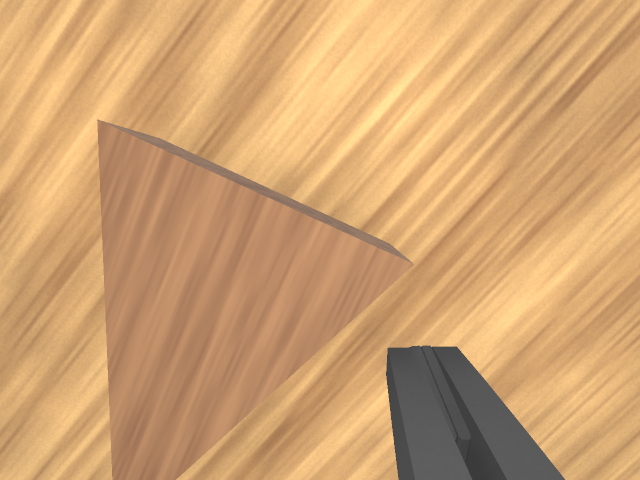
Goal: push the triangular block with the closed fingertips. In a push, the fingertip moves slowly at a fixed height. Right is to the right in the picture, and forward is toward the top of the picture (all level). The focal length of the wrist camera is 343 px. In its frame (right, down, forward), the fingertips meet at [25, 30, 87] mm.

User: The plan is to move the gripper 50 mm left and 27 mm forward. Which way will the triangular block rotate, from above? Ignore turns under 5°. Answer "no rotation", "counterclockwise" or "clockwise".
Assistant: counterclockwise

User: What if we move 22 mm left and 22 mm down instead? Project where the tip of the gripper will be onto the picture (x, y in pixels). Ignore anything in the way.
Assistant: [330, 323]

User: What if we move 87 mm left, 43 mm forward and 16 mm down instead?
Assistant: [101, 187]

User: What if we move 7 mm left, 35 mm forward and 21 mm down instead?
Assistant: [380, 214]

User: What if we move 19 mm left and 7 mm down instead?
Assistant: [342, 344]
